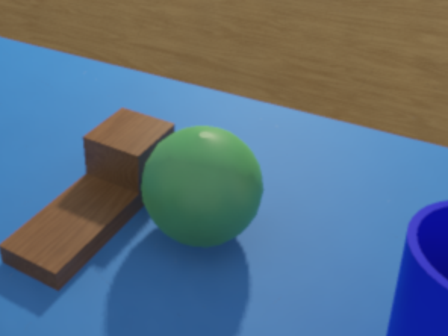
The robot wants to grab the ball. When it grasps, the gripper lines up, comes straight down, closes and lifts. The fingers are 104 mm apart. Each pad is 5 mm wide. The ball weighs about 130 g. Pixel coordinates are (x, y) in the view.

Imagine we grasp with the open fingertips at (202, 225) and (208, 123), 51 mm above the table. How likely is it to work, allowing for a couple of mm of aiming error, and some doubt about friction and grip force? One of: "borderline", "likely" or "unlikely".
borderline
